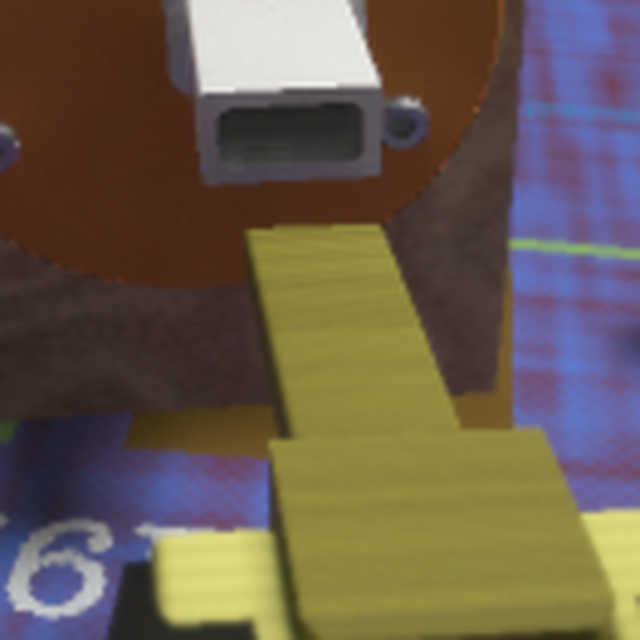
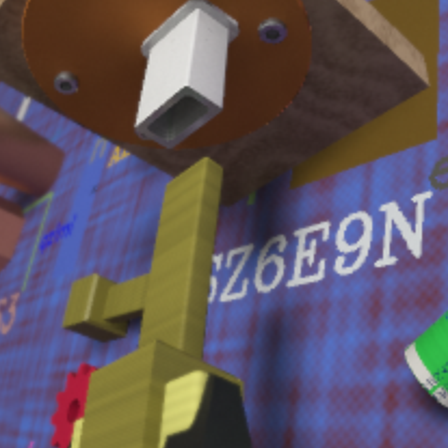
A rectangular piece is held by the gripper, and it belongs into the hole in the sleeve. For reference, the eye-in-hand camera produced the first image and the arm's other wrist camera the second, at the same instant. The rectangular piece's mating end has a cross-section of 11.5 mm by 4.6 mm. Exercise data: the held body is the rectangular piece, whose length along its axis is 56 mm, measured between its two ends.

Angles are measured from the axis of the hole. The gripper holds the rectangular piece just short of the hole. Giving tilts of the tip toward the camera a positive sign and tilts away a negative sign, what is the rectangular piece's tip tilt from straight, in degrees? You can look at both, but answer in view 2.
-4°

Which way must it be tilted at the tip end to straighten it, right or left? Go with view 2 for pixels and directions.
left

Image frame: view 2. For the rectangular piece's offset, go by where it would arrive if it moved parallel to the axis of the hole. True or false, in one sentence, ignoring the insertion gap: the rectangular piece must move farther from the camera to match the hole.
False, it must not move farther from the camera.

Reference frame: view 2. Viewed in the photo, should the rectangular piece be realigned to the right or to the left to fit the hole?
Left
